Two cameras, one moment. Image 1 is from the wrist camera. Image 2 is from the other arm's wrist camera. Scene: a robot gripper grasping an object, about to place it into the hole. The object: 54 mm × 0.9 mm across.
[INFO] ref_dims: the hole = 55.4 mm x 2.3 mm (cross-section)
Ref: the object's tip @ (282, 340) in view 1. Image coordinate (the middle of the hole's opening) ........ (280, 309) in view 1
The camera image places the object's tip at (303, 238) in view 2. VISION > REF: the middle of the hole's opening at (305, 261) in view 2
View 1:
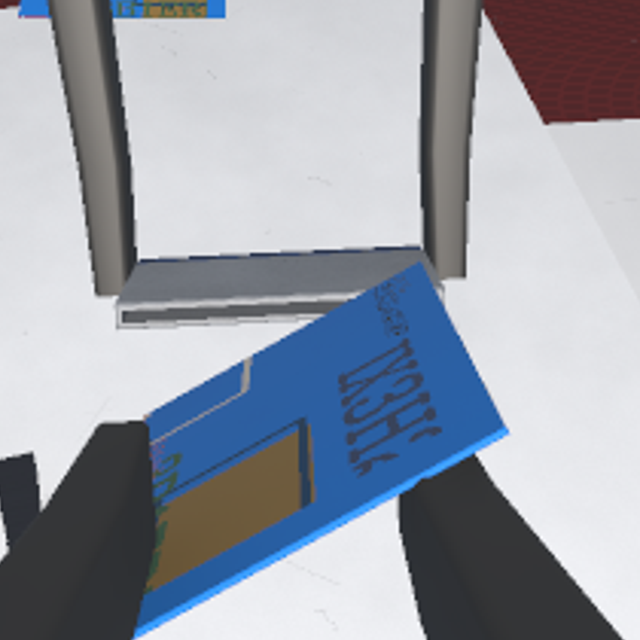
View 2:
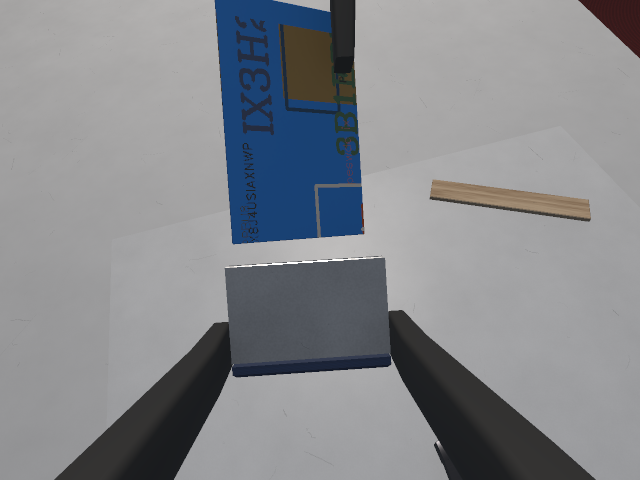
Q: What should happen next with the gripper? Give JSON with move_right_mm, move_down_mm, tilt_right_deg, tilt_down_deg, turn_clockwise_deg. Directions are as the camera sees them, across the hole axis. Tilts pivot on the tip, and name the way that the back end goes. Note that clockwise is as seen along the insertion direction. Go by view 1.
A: {"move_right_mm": -0.3, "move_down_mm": -3.6, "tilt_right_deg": 0, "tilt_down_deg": 0, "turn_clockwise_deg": 27}
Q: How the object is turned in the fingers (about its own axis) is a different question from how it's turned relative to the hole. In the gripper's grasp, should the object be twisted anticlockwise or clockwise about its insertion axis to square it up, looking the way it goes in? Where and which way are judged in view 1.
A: Clockwise
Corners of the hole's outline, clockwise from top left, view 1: (122, 310), (437, 294), (437, 307), (123, 323)
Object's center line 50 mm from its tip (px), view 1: (281, 439)
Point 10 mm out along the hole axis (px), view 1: (280, 323)
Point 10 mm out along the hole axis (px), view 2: (303, 233)
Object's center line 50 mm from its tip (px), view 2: (294, 103)
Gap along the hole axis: 8.0 mm
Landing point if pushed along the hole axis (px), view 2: (305, 260)
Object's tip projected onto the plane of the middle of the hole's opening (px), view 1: (282, 328)
